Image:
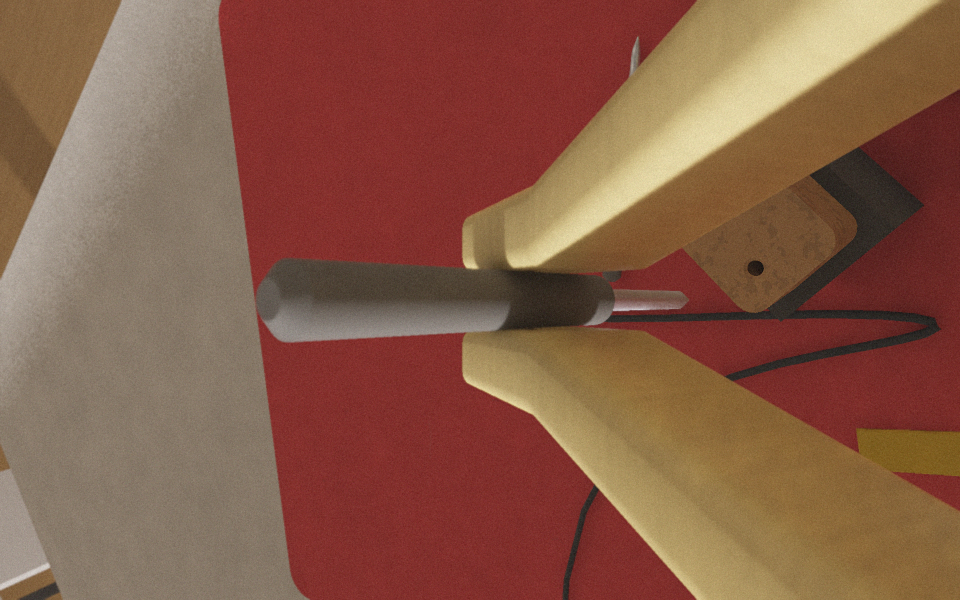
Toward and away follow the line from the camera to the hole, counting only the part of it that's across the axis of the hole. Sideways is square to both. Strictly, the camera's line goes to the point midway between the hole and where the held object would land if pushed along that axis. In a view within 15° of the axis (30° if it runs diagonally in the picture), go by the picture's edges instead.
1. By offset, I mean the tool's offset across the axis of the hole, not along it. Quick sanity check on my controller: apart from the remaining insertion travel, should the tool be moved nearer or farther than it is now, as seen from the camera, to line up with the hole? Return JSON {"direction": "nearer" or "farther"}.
{"direction": "nearer"}
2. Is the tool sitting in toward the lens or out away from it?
out
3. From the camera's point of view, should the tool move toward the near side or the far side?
Toward the near side.
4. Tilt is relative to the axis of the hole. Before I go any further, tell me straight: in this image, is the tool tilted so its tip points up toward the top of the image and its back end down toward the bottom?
No
